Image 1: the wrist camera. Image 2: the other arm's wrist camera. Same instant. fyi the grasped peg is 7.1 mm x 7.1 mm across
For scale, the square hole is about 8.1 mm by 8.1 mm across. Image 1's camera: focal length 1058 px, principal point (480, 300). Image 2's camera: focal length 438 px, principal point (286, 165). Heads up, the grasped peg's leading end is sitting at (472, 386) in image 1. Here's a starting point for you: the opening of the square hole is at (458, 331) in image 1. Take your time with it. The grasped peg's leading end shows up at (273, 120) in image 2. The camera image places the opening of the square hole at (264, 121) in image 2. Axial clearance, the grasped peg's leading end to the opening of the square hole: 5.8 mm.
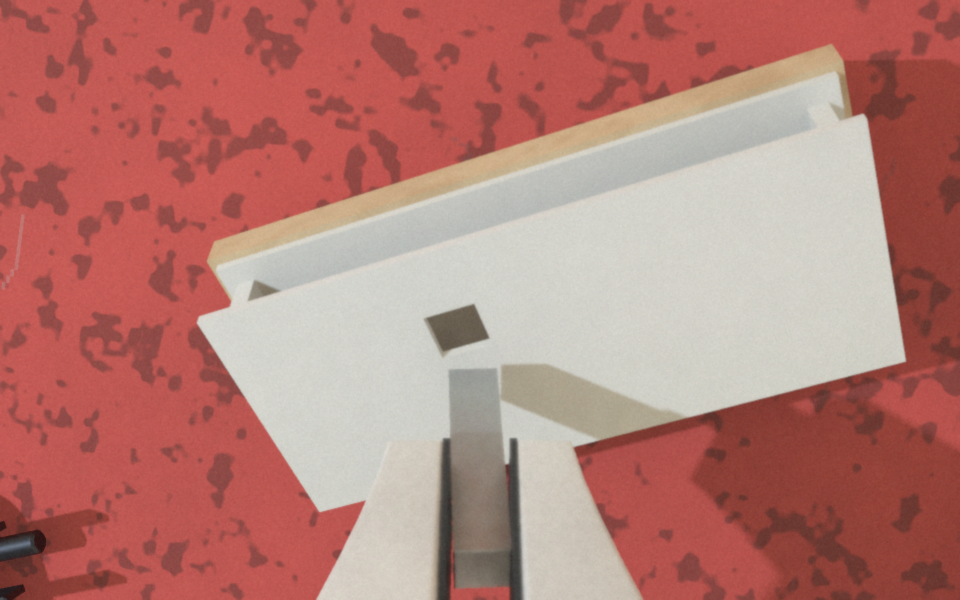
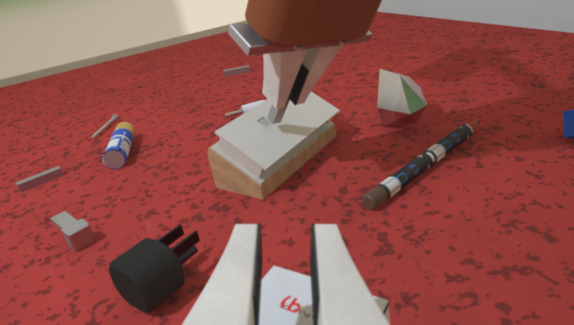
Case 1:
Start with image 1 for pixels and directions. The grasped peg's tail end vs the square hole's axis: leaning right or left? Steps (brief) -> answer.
Leading end at (472, 386)
30 mm back along its center line: (481, 544)
If it were straight, that would be at (471, 542)
The difference has a component of 10.0 px right
At about 8.01 px/mm, that's 10.0 / 8.01 = 1.2 mm
Its tail end leans asin(1.2 / 30) = 2° that way, so its leading end points left
=> Right
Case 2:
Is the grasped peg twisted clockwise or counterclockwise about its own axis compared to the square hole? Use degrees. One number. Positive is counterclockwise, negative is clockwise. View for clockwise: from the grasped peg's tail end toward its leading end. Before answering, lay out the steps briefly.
Across its leading end, its midline runs from (448, 386) to (496, 385)
Matched to the square hole, that would run from (450, 392) to (495, 379)
So it's rolled about 20° clockwise
=> -20
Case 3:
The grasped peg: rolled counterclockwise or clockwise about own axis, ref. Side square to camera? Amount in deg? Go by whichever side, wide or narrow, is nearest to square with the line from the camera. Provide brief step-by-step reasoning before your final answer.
Across its leading end, its midline runs from (448, 386) to (496, 385)
Square to the camera, that would run from (448, 387) to (496, 384)
So it's rolled about 2° clockwise
=> Clockwise, 2°
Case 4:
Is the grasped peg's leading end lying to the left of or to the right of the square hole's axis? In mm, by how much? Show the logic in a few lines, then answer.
Leading end at (472, 386), square hole at (458, 331)
Gap along the axis ≈ 5.8 mm
Pushed straight in, it lands at (473, 361)
Its miss has a component of 15.6 px right
Scale that way ≈ 6.64 px/mm
Offset = 15.6 / 6.64 = 2.3 mm
=> Right, 2.3 mm
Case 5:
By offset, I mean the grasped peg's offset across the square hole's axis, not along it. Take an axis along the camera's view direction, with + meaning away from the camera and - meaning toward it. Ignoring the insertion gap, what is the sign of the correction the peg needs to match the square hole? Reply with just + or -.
-
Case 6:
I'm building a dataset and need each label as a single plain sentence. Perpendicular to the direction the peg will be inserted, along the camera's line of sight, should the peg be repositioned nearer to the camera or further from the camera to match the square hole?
It should be repositioned nearer to the camera.
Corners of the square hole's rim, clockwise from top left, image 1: (423, 318), (474, 303), (492, 344), (442, 358)
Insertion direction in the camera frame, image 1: [0.00, -0.59, 0.81]
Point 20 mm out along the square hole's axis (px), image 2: (272, 99)
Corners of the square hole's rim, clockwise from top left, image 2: (256, 120), (263, 116), (272, 122), (265, 127)
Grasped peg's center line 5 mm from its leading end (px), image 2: (275, 114)
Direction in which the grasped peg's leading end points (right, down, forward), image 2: [-0.31, 0.68, 0.66]
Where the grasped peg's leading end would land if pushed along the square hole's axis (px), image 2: (271, 126)
